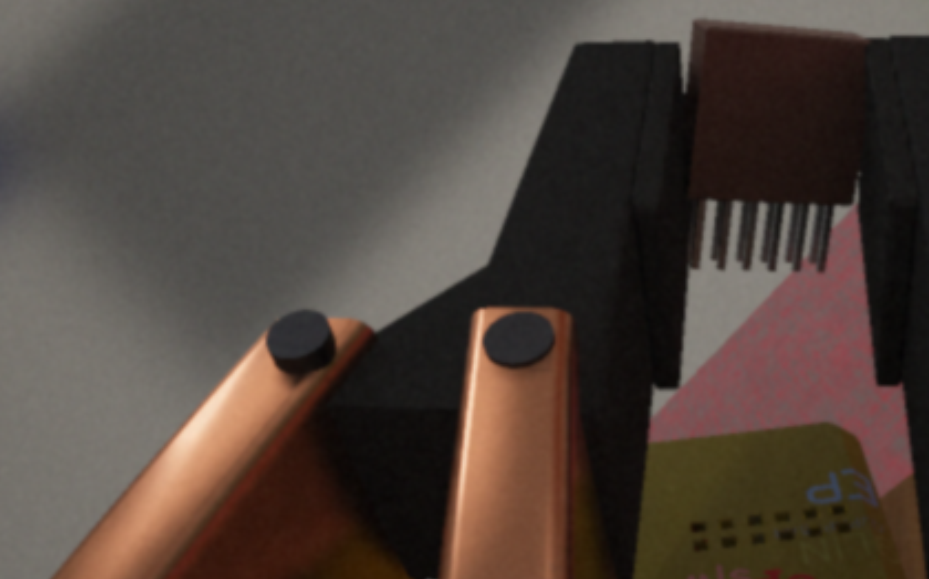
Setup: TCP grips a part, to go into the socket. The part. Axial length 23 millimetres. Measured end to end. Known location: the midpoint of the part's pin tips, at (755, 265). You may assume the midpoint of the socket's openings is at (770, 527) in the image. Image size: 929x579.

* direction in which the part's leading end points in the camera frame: [-0.11, 0.96, 0.27]
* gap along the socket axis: 15.4 mm
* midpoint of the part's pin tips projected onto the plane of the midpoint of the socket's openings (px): (764, 394)
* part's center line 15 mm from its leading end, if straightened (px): (745, 121)
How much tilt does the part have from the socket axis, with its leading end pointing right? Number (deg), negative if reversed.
-11
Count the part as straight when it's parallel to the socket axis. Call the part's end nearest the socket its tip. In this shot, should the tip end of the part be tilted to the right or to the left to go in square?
It should be tilted to the right.
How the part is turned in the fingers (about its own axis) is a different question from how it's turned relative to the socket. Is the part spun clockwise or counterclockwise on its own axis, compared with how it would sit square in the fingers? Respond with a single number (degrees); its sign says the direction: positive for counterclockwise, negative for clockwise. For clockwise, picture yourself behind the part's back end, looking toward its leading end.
16
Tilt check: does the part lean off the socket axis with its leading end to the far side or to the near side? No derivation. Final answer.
near side
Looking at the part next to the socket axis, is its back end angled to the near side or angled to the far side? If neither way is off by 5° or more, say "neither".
far side
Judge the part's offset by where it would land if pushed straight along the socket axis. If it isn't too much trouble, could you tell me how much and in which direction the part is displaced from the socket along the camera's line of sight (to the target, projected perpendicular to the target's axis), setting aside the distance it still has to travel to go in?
21.1 mm away from the camera
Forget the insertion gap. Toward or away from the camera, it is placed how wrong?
Too far away from the camera
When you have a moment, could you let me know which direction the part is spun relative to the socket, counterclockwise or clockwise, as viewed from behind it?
Counterclockwise
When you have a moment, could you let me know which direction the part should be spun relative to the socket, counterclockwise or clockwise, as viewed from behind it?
Clockwise
